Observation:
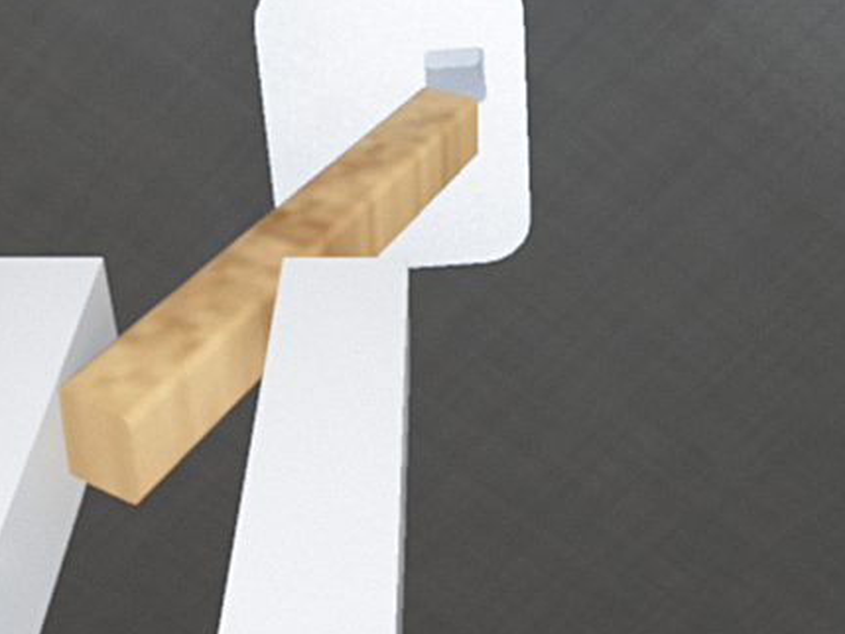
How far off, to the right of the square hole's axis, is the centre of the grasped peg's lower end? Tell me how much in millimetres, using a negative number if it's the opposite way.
-1.8
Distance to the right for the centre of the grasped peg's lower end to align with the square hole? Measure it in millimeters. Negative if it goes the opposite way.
+1.8
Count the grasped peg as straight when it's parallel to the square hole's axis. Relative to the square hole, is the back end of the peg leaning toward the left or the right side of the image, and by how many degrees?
Toward the left side, 30 degrees
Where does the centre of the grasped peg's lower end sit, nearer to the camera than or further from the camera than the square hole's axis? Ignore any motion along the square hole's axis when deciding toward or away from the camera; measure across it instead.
nearer
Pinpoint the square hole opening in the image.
(455, 76)
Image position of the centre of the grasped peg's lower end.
(448, 121)
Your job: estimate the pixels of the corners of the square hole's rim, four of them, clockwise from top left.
(422, 50), (485, 45), (487, 102), (426, 107)
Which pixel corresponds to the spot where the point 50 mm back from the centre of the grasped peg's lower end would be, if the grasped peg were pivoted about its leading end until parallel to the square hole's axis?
(476, 352)
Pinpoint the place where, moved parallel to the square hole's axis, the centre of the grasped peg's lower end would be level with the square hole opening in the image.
(442, 72)
